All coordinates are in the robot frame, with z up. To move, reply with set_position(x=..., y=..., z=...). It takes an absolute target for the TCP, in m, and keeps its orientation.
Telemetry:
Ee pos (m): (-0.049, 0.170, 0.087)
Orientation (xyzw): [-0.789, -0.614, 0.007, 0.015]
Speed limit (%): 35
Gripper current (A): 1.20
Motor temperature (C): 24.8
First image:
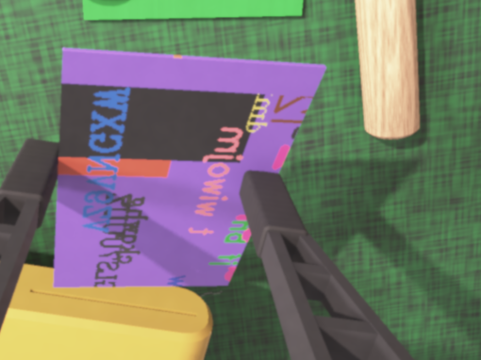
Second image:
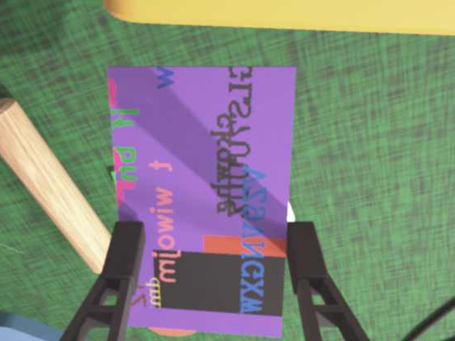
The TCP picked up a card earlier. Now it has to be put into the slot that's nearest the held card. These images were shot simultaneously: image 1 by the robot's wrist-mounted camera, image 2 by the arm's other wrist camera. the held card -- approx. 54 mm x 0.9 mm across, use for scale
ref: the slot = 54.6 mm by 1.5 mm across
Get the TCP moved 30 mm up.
set_position(x=-0.049, y=0.170, z=0.117)

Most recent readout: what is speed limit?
35%
